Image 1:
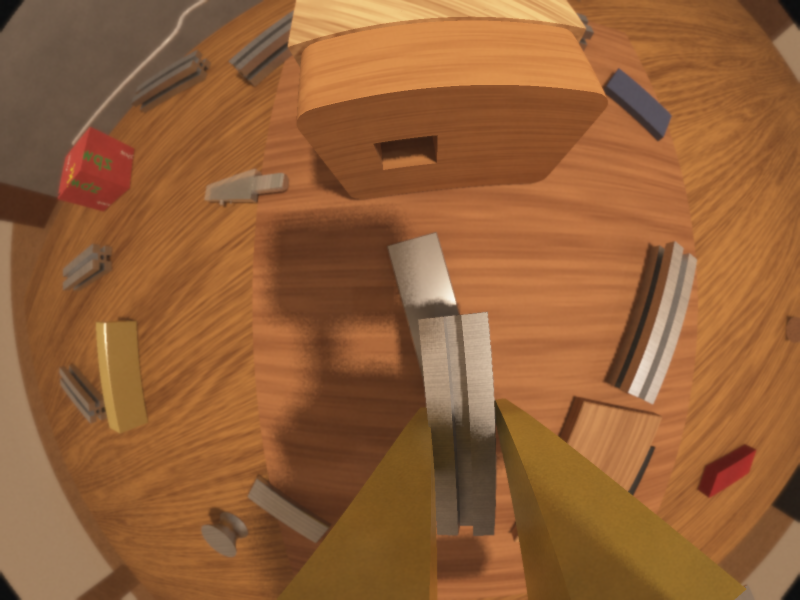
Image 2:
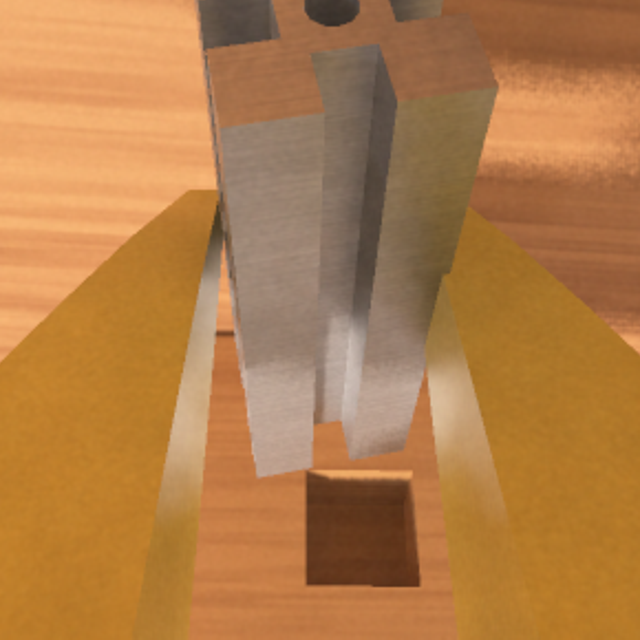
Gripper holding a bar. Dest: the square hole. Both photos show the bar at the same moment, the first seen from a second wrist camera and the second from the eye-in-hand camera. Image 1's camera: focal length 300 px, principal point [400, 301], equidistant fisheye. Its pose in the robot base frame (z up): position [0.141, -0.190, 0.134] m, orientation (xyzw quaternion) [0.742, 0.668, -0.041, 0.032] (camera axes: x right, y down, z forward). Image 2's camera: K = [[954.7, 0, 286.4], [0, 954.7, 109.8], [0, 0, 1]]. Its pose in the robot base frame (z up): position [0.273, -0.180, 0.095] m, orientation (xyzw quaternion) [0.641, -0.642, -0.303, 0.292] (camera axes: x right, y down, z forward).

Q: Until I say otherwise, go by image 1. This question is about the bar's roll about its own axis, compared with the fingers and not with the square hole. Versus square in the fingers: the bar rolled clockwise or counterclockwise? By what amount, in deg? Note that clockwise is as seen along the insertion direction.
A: 11° counterclockwise
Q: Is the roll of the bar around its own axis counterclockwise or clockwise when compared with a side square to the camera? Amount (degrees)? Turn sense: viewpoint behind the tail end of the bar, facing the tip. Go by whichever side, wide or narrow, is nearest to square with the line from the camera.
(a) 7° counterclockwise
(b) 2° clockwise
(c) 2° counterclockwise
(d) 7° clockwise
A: a
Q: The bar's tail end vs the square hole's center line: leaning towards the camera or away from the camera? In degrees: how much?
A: 2° towards
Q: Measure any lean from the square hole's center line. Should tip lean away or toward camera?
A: toward
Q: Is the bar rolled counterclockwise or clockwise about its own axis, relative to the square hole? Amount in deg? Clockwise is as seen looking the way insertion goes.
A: 11° counterclockwise
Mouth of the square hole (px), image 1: [407, 153]
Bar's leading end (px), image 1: [456, 315]
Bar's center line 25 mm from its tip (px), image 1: [462, 392]
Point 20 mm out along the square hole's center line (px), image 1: [414, 206]
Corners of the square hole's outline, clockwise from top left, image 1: [373, 143], [437, 135], [437, 163], [383, 169]
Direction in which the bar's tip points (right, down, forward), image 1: [-0.10, -0.99, 0.06]
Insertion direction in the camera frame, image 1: [-0.10, -0.99, 0.02]
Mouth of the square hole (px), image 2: [361, 526]
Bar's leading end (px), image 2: [316, 392]
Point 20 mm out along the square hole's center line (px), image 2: [367, 489]
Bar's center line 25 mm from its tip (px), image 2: [319, 312]
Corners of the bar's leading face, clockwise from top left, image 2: [235, 339], [369, 316], [403, 450], [257, 478]
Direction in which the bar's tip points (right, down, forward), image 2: [0.01, 0.62, 0.79]
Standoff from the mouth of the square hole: 57 mm
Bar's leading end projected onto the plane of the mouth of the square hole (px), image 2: [311, 521]
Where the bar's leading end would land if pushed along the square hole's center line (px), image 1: [434, 151]
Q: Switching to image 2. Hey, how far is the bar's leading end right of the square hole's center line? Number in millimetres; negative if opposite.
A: -9
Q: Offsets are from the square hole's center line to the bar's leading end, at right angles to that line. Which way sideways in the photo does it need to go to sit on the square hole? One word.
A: right
